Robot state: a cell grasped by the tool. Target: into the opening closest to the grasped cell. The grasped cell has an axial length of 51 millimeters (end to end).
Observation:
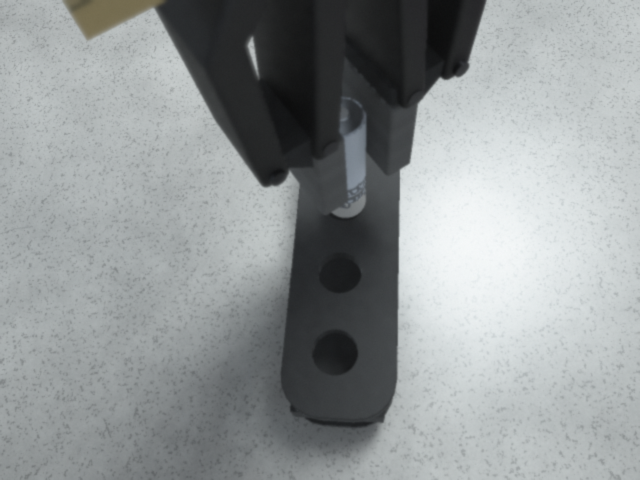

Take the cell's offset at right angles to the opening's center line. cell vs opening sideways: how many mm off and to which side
1 mm, right
